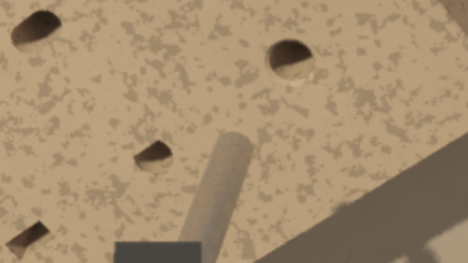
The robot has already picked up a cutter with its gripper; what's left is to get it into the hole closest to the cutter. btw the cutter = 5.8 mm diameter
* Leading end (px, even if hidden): [234, 147]
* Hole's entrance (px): [291, 62]
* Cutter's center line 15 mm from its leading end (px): [215, 200]
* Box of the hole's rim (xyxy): [268, 42, 313, 82]
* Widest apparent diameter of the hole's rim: 45 px
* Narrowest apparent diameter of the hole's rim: 40 px
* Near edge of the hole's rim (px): [296, 43]
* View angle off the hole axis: 28.5 deg
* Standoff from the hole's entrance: 29.1 mm
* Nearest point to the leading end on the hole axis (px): [265, 155]
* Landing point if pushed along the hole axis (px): [263, 55]
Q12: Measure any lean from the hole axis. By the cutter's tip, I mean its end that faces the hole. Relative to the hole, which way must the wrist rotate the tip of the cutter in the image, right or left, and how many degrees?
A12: Left, 1.6 degrees
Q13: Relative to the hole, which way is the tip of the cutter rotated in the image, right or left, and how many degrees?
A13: Right, 1.6 degrees
